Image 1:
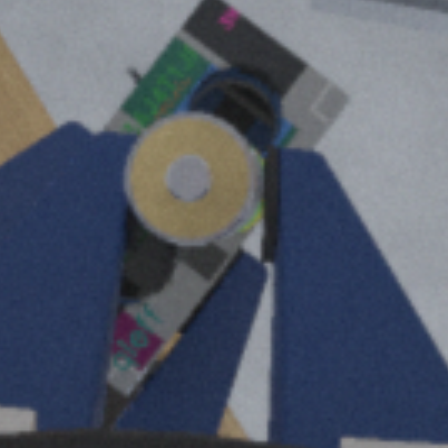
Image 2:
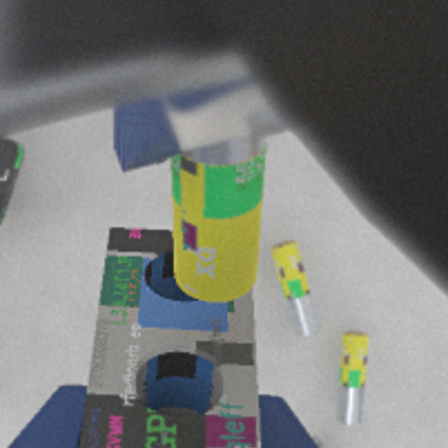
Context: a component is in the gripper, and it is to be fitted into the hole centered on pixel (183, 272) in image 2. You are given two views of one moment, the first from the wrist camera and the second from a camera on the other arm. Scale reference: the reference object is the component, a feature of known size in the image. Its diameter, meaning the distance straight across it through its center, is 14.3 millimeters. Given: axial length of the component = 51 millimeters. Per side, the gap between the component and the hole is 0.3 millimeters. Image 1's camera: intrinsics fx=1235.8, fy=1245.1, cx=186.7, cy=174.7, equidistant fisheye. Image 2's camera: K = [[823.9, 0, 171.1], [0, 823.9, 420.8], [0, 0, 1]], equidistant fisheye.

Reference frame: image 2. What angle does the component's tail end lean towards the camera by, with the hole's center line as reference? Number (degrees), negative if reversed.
5
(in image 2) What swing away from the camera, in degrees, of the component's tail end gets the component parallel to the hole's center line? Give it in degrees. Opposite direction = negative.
5
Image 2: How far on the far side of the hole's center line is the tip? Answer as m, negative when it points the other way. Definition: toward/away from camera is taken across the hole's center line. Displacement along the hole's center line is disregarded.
-0.0105
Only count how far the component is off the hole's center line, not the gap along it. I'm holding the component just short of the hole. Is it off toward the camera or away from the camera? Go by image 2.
It's off toward the camera.
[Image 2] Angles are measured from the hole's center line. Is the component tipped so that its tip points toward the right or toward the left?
Its tip points toward the right.
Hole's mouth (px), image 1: (235, 114)
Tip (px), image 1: (223, 187)
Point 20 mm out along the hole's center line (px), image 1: (241, 99)
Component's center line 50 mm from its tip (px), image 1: (189, 178)
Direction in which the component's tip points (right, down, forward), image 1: [0.10, 0.03, 0.99]
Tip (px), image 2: (216, 273)
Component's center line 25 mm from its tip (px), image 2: (218, 157)
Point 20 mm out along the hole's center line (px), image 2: (189, 185)
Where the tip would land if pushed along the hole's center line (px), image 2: (211, 312)
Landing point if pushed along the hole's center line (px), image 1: (221, 189)
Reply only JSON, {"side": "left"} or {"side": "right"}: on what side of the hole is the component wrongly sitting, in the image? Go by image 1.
{"side": "left"}
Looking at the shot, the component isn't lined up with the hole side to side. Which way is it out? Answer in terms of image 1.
Left
